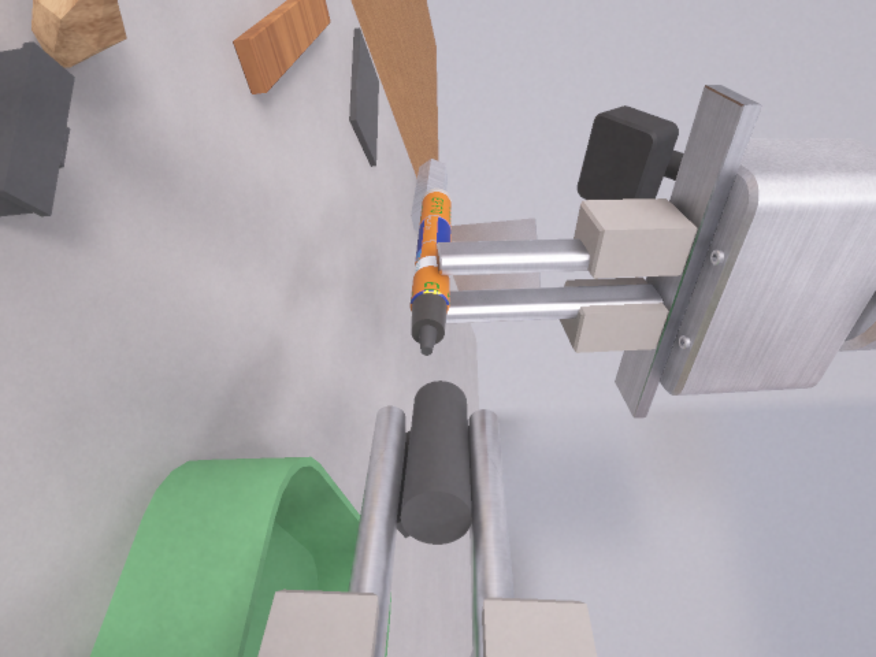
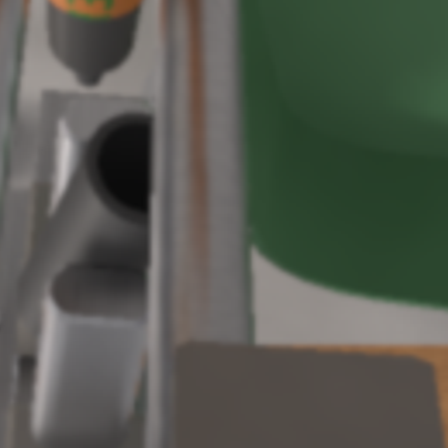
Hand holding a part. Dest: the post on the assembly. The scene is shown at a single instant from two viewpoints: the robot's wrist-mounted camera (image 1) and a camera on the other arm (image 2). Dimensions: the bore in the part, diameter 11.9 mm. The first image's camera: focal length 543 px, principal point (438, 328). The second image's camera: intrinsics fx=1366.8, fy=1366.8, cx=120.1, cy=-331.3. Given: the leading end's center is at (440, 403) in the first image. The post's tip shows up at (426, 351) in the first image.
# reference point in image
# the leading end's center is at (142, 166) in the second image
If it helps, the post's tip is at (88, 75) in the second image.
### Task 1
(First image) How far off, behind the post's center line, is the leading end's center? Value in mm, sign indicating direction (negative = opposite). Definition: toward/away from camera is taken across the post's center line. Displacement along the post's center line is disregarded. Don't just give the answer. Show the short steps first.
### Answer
The first image: leading end at (440, 403), post at (426, 351)
The second image: leading end at (142, 166), post at (88, 75)
Let g be the gap along the axis, d the offset away from the first image's camera, and s the offset to the right in the first image
s ≈ 4.6 mm
In the first image it looks 14.0 mm out along the axis: 0.64 g + 0.77 d - 0.02 s = 14.0
In the second image it looks 7.5 mm across the axis (right is positive): 1.0 d + 0.02 s = 7.5
Solving: g = 13.1 mm, d = 7.4 mm
Answer: 7.4

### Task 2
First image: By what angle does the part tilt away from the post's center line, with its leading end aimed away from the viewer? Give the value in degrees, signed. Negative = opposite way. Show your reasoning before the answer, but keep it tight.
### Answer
If it were straight, the part would be seen about 45° from end-on
It's seen about 34° from end-on
Its rear end leans 45 - 34 = 11° toward the viewer, so its leading end points away from the viewer
Answer: 11

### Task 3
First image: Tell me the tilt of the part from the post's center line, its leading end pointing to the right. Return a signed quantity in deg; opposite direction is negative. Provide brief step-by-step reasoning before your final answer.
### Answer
Leading end at (440, 403)
30 mm back along its center line: (437, 476)
If it were straight, that would be at (437, 495)
The difference has a component of 0.8 px to the left
At about 4.34 px/mm, that's 0.8 / 4.34 = 0.2 mm
Its rear end leans asin(0.2 / 30) = 0° that way
Answer: 0

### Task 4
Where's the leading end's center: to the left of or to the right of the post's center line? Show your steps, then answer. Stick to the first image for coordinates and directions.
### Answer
Leading end at (440, 403), post at (426, 351)
Gap along the axis ≈ 13.1 mm
Pushed straight on, it lands at (441, 371)
Its miss has a component of 15.9 px to the right
Scale that way ≈ 3.42 px/mm
Offset = 15.9 / 3.42 = 4.6 mm
Answer: Right
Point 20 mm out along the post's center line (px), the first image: (423, 400)
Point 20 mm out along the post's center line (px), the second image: (83, 154)
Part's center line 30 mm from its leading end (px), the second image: (86, 262)
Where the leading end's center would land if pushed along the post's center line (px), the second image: (150, 114)

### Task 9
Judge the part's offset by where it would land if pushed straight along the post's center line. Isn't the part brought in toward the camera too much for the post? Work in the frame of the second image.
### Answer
Yes

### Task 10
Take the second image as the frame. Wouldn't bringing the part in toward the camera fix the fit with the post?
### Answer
No
